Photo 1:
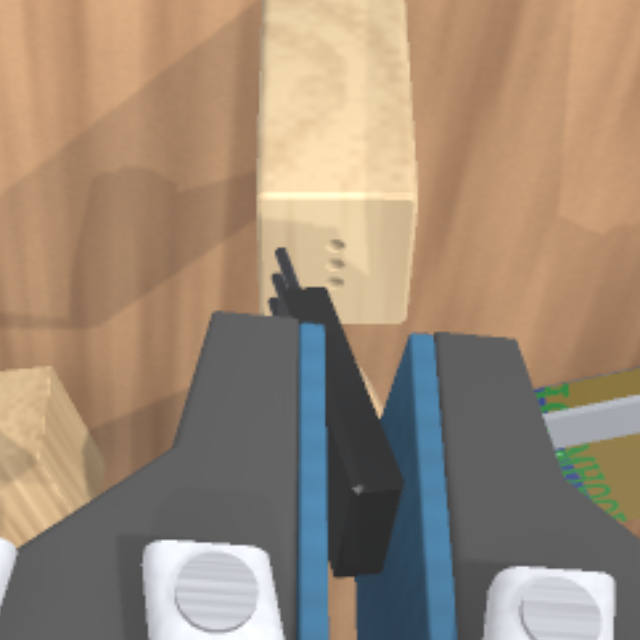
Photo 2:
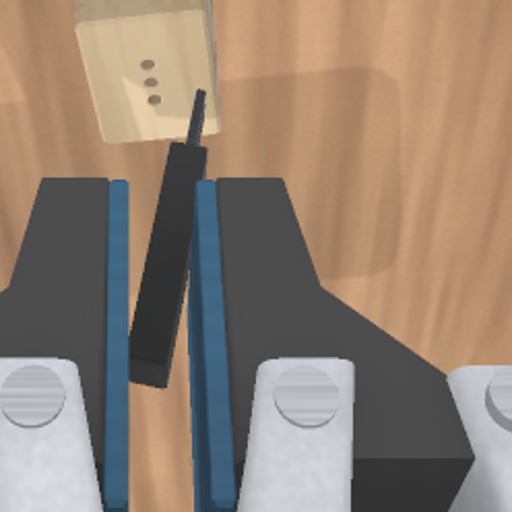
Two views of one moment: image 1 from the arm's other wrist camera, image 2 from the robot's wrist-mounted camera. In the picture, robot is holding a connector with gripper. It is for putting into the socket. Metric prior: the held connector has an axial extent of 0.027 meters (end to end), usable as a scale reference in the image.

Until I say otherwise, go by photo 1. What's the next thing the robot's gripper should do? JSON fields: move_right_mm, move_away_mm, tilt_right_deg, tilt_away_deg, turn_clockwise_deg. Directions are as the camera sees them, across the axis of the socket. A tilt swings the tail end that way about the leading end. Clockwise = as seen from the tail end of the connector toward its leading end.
{"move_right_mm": 4.7, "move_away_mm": 1.4, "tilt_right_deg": -14, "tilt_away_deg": 14, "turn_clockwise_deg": -8}
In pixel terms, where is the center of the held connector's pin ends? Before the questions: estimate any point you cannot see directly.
(277, 277)
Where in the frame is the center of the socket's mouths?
(335, 265)
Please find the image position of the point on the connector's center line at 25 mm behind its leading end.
(361, 510)
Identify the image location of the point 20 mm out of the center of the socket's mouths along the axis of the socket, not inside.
(338, 484)
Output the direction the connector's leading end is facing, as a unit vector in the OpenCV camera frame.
[-0.24, -0.55, 0.80]
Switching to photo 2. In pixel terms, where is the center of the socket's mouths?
(151, 83)
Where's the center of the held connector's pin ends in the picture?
(200, 104)
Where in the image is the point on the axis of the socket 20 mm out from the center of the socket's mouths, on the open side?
(153, 247)
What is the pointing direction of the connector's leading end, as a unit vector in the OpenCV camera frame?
[0.21, -0.84, 0.50]
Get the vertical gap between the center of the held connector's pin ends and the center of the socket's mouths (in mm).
2.2 mm
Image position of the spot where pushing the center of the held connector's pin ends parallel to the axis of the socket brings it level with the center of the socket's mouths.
(199, 87)
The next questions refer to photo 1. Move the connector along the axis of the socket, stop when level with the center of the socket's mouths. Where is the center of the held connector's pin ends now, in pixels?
(277, 255)
